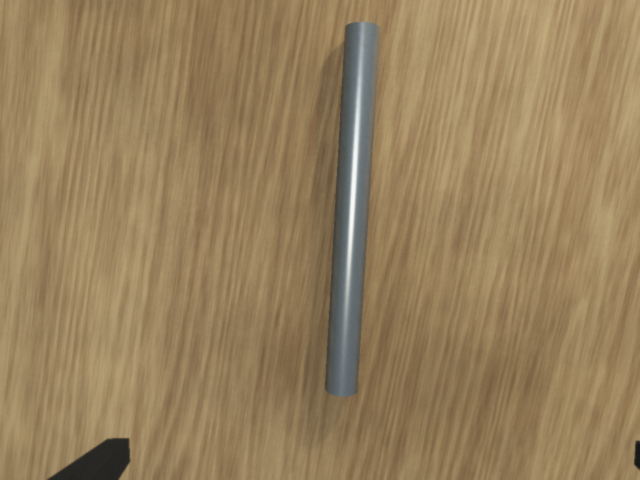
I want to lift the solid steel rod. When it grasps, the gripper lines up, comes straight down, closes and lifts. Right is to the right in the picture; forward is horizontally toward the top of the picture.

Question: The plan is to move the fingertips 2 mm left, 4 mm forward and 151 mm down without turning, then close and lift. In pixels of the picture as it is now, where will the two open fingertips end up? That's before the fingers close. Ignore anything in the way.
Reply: [245, 286] and [444, 286]

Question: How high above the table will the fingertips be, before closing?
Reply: 6 mm

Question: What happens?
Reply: It's held firmly, and lifts cleanly.

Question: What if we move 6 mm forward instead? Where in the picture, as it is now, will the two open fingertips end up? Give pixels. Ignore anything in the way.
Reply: [128, 421] and [636, 423]

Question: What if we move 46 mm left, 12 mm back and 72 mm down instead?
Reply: [87, 373] and [374, 374]
